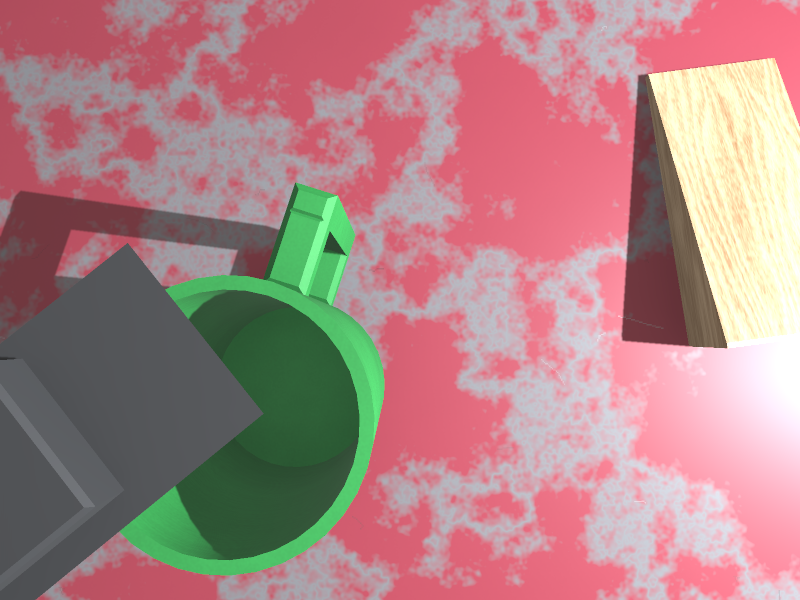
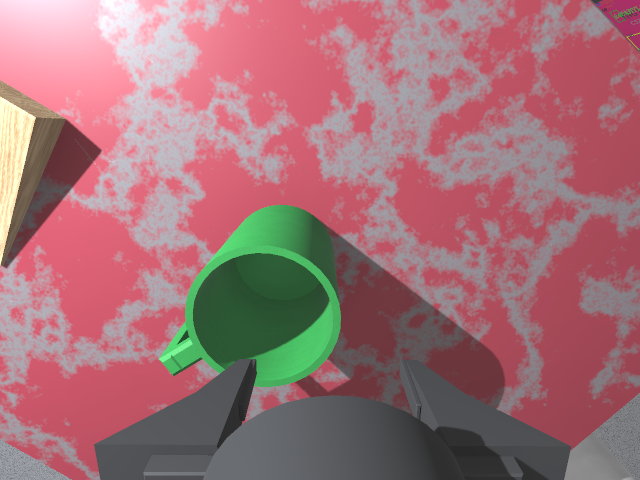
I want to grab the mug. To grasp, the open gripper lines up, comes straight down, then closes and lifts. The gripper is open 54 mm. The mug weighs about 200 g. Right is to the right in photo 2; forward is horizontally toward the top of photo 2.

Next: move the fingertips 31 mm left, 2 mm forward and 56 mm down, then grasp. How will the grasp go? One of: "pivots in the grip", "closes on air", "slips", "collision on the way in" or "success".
collision on the way in

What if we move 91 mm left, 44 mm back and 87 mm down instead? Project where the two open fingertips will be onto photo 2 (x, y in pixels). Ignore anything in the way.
[135, 347] and [222, 347]

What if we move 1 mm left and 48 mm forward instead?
[247, 242] and [404, 243]

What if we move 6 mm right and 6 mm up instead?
[269, 375] and [418, 375]

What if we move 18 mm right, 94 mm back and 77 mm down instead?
[310, 425] and [395, 425]

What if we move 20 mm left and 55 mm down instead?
[235, 305] and [340, 305]

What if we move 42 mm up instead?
[232, 455] and [429, 455]

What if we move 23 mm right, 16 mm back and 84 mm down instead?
[317, 307] and [408, 308]
